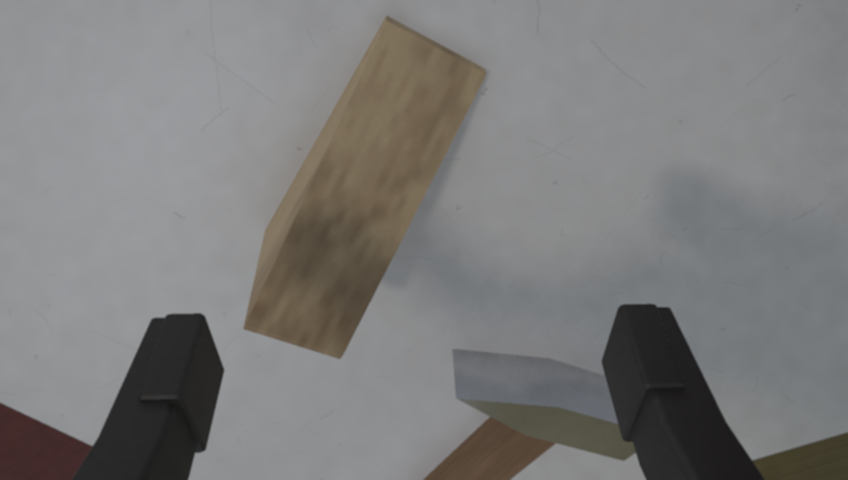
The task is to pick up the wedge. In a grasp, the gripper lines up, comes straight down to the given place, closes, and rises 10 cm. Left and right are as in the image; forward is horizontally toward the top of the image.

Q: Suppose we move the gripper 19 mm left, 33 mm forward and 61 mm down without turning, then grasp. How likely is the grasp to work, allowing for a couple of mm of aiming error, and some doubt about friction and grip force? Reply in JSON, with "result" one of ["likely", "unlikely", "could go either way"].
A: {"result": "unlikely"}

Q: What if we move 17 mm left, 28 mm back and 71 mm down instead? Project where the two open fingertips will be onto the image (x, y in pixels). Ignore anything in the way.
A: (226, 216) and (484, 211)

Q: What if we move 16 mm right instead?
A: (293, 341) and (684, 332)

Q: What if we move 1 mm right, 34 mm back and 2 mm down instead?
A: (250, 422) and (581, 414)
